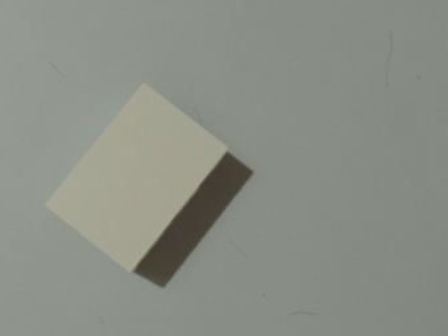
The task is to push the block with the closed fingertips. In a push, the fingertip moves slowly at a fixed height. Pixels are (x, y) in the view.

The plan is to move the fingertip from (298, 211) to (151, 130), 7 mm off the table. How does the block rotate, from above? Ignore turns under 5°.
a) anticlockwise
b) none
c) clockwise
a
